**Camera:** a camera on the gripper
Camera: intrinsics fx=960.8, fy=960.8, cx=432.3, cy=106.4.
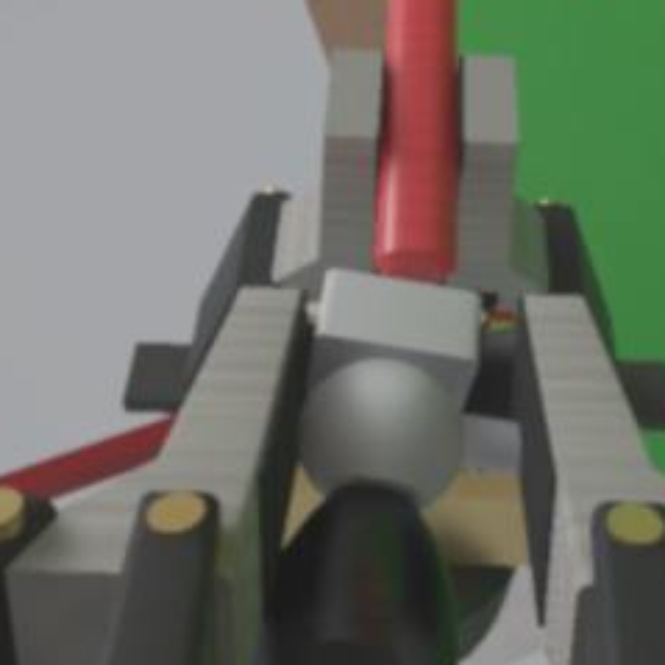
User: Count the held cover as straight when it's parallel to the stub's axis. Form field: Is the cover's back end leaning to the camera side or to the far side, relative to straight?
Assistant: The back end leans 9° to the camera side.
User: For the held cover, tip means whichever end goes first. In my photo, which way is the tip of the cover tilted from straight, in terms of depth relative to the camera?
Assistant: Away from the camera
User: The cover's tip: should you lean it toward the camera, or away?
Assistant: toward
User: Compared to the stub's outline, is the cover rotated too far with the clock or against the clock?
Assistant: with
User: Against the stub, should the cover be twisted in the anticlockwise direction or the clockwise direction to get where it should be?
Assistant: anticlockwise
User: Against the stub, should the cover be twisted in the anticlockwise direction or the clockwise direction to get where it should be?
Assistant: anticlockwise
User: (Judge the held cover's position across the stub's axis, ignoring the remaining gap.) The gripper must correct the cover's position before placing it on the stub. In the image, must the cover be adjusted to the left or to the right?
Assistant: To the right
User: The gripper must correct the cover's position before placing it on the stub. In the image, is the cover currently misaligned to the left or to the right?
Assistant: To the left
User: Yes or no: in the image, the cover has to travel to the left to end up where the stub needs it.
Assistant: No
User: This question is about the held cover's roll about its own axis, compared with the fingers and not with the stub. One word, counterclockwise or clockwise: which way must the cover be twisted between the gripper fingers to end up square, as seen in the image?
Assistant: counterclockwise
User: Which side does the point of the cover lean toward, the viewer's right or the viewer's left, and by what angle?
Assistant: The viewer's right, 4°
